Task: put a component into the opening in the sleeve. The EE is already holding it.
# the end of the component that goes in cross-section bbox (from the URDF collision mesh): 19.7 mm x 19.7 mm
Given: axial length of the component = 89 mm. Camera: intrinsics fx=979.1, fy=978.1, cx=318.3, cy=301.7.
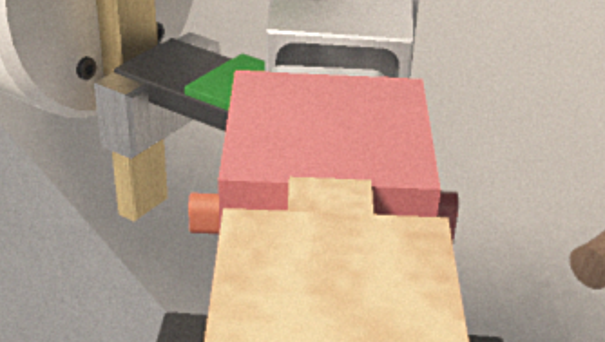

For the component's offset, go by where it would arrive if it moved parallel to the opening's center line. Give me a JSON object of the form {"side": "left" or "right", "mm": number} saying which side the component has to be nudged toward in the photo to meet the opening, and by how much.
{"side": "right", "mm": 2}
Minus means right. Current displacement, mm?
2 mm
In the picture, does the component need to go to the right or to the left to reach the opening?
It needs to go to the right.
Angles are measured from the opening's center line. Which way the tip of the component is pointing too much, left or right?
It points too much to the left.
